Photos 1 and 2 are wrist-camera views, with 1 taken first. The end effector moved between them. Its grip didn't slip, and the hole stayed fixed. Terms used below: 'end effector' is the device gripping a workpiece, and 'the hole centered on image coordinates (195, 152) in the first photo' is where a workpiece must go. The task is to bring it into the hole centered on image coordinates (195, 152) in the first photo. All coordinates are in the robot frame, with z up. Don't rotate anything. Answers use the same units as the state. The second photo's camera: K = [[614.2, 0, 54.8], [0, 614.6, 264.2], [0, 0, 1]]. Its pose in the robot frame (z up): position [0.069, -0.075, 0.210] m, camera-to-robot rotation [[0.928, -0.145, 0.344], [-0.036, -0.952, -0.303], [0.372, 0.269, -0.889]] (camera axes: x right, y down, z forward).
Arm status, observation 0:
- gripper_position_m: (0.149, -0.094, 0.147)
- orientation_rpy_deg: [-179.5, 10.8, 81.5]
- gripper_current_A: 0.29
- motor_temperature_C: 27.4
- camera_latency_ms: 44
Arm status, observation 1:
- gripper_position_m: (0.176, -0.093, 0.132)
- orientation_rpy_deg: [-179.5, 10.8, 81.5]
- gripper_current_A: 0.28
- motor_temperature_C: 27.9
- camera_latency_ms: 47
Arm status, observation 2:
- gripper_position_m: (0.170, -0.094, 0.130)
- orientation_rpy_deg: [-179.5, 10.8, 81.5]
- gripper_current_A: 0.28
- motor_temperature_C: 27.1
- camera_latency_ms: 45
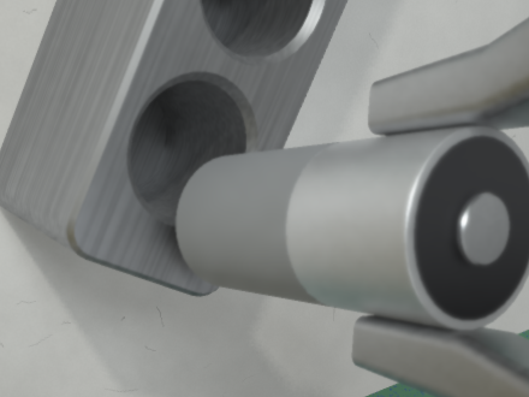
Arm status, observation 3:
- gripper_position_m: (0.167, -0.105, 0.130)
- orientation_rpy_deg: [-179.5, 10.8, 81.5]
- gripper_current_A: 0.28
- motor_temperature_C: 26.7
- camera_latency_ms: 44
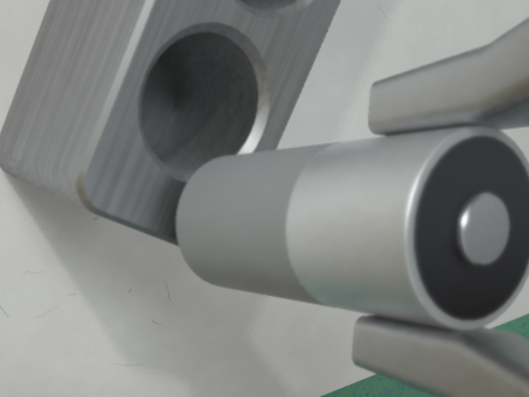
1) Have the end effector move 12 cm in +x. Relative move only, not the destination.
(0.120, 0.000, 0.000)
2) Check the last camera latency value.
44 ms
